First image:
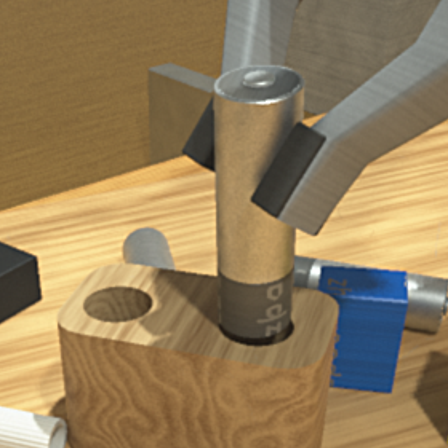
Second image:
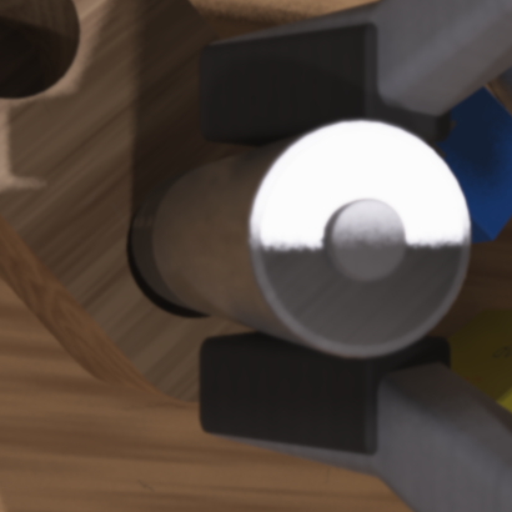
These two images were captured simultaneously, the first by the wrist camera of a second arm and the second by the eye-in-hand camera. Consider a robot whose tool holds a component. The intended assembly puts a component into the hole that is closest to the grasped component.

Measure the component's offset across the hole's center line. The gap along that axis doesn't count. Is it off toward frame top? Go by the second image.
Yes
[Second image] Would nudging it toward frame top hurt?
Yes
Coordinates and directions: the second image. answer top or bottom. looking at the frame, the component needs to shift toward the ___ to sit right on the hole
bottom
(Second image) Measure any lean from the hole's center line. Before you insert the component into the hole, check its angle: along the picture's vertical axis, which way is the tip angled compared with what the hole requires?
Up
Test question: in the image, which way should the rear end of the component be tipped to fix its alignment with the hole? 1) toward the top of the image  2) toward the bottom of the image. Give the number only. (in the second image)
1
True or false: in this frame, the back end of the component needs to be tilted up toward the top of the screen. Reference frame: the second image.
True
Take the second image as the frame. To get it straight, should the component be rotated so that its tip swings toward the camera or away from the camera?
Toward the camera
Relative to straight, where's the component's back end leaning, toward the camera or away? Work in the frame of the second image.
It's leaning toward the camera.
